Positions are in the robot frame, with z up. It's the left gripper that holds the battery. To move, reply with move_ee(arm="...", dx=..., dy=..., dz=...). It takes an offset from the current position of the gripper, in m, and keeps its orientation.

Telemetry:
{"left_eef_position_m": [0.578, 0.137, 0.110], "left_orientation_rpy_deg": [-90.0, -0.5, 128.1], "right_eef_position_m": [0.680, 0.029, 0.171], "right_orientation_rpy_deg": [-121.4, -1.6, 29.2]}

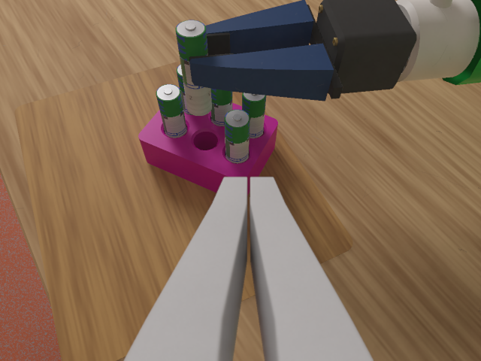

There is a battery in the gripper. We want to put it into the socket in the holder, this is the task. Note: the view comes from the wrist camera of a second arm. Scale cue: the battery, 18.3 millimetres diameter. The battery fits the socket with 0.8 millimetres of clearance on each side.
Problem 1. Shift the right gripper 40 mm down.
move_ee(arm="right", dx=0.000, dy=0.000, dz=-0.040)
